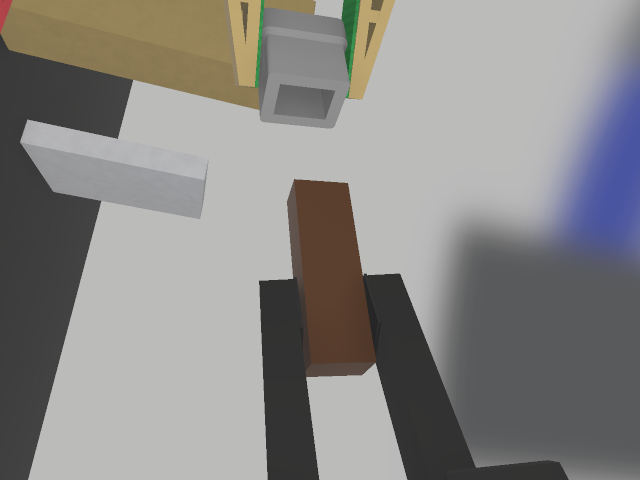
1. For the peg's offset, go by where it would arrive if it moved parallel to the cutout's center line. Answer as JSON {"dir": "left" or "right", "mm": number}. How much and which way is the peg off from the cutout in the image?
{"dir": "right", "mm": 1}

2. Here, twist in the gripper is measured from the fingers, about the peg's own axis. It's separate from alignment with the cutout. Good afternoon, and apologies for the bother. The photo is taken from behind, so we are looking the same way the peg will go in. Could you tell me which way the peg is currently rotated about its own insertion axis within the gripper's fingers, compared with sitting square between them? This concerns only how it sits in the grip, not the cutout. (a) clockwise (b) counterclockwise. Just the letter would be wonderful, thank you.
a
